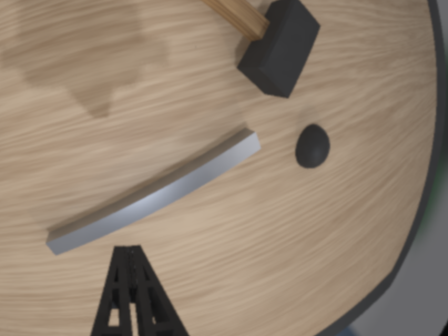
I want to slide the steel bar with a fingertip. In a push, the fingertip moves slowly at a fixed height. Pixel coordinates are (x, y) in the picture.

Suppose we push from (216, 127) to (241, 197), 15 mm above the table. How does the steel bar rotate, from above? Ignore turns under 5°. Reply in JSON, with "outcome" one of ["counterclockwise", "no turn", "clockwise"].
{"outcome": "clockwise"}
